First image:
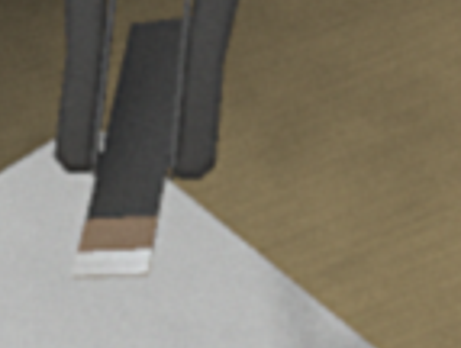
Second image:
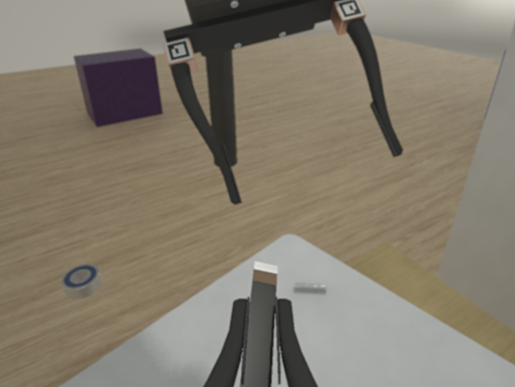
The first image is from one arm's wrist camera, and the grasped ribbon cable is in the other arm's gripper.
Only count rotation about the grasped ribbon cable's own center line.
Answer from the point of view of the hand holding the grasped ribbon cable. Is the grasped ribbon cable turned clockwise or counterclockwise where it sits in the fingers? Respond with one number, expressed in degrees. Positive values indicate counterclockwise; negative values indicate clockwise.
-13.4
